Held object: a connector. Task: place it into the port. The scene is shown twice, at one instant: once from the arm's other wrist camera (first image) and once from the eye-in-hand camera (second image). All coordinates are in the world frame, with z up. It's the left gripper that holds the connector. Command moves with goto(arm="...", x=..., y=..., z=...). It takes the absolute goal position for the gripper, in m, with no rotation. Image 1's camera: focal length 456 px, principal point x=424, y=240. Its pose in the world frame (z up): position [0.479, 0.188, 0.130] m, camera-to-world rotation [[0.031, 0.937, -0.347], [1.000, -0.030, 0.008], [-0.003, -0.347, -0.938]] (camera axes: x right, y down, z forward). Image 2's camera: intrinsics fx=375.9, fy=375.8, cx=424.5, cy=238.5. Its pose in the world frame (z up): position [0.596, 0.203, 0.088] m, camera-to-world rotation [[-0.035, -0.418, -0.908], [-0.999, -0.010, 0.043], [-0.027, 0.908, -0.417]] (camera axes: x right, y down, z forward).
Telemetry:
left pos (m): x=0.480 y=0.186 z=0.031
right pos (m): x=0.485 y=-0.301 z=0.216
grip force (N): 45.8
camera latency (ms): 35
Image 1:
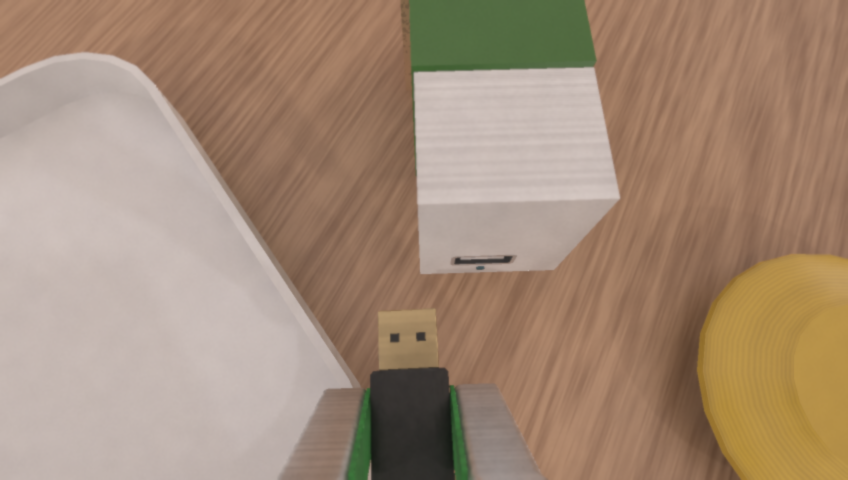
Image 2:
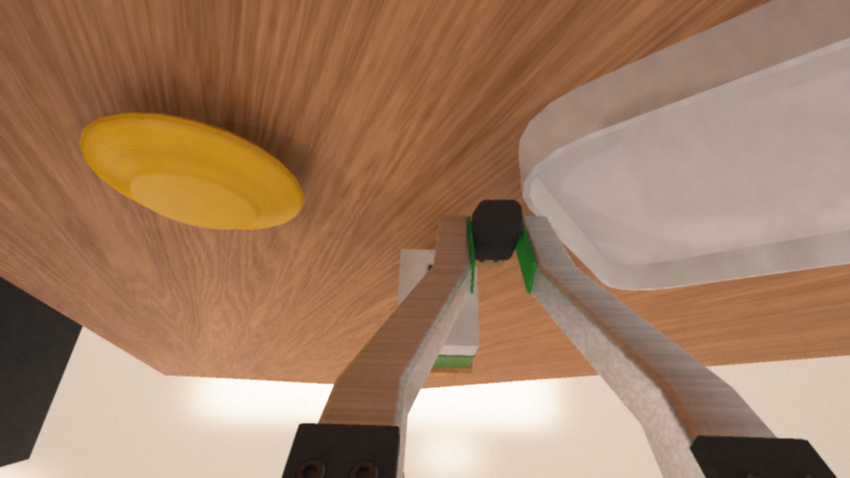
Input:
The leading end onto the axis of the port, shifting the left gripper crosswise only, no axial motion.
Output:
goto(arm="left", x=0.480, y=0.203, z=0.031)

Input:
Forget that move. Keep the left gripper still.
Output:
goto(arm="left", x=0.480, y=0.186, z=0.031)

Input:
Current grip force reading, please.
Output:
45.8 N
